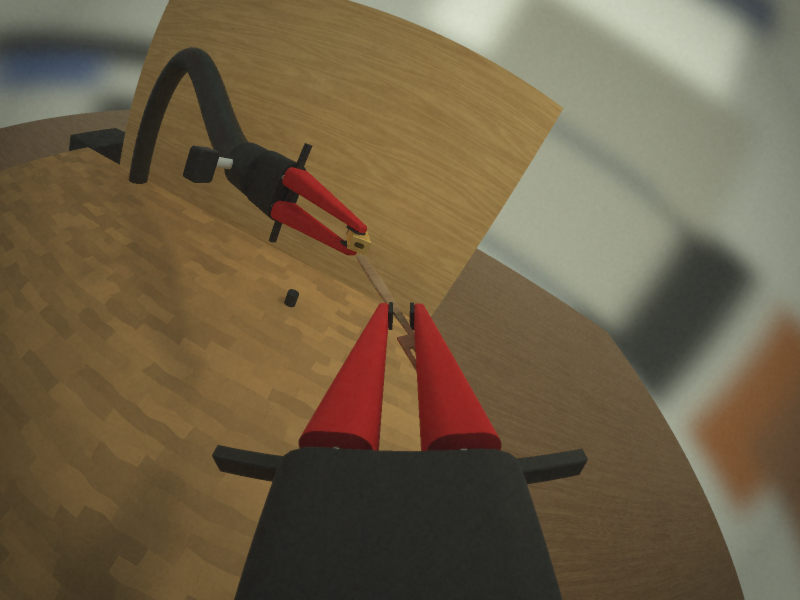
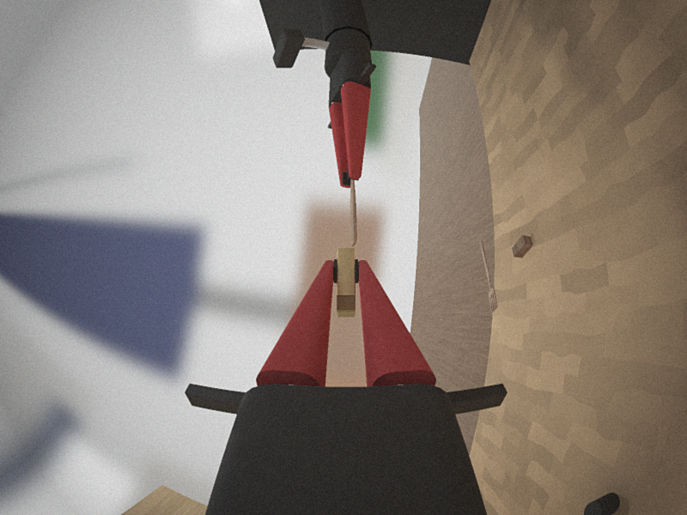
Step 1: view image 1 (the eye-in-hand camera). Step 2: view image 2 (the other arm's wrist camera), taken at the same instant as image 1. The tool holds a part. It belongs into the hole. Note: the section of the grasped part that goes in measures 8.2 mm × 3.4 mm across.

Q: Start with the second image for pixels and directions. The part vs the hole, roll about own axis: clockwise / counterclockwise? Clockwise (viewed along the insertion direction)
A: Counterclockwise
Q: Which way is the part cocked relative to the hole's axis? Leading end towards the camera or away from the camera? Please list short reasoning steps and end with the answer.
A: Leading end at [353, 244]
50 mm back along its center line: [353, 203]
If it were straight, that would be at [352, 194]
The difference has a component of 8.1 px away from the camera
At about 0.7 px/mm, that's 8.1 / 0.7 = 11.6 mm
Its rear end leans asin(11.6 / 50) = 13° that way, so its leading end points towards the camera
Answer: Towards
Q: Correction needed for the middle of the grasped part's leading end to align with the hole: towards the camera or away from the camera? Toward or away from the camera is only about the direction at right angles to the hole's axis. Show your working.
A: The second image: leading end at [353, 244], hole at [346, 253]
The first image: leading end at [359, 255], hole at [359, 245]
Let g be the gap along the axis, d the offset away from the second image's camera, and s the offset to the right in the second image
s ≈ 5.9 mm
In the second image it looks 6.5 mm out along the axis: 0.89 g - 0.46 d + 0.01 s = 6.5
In the first image it looks -1.4 mm across the axis (right is positive): 0.82 d - 0.57 s = -1.4
Solving: g = 8.5 mm, d = 2.4 mm
Answer: Towards
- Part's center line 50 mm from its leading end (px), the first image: [378, 284]
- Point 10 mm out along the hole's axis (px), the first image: [360, 249]
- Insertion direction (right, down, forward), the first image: [-0.19, -0.45, 0.87]
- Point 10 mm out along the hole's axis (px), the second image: [346, 241]
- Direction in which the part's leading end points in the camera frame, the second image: [-0.01, 0.76, -0.65]
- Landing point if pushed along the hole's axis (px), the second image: [353, 254]
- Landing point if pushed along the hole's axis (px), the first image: [359, 252]
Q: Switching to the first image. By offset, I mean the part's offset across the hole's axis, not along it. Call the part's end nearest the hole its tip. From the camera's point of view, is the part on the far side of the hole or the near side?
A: The far side
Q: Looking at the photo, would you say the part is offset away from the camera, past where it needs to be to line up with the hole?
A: Yes
